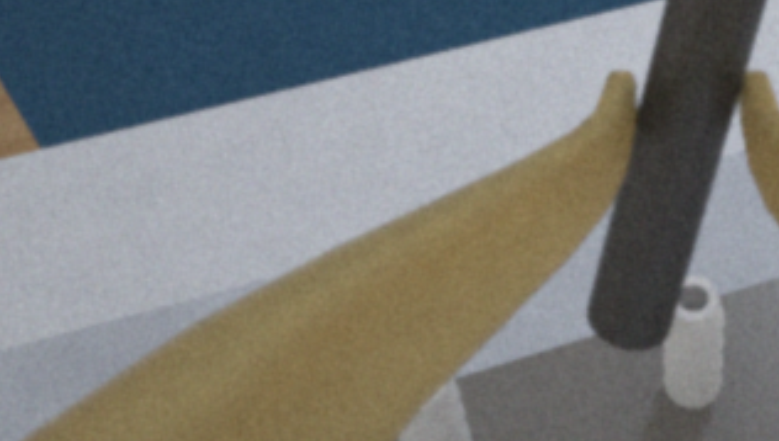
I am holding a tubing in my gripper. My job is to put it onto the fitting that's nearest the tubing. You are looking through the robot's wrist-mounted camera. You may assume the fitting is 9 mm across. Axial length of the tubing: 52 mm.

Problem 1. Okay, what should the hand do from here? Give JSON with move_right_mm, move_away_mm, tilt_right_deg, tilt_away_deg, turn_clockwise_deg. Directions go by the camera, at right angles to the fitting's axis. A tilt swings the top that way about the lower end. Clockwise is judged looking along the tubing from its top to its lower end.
{"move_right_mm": 9.1, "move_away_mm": 5.4, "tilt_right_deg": -15, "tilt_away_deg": -16, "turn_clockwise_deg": 0}

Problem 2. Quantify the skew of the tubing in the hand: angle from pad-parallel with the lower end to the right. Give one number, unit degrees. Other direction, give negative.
-14

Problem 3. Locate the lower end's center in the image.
(628, 319)

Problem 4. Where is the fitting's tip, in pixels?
(693, 297)

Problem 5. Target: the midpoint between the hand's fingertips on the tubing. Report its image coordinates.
(687, 97)

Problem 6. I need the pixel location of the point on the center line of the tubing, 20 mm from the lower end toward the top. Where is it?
(662, 195)

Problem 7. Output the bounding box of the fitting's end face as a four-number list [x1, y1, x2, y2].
[669, 276, 717, 320]

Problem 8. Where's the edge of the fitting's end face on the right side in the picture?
(717, 296)

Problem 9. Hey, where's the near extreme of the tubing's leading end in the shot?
(630, 352)

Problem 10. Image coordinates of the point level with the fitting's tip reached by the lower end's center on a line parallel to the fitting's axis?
(629, 335)

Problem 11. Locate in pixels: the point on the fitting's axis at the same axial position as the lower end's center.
(693, 281)
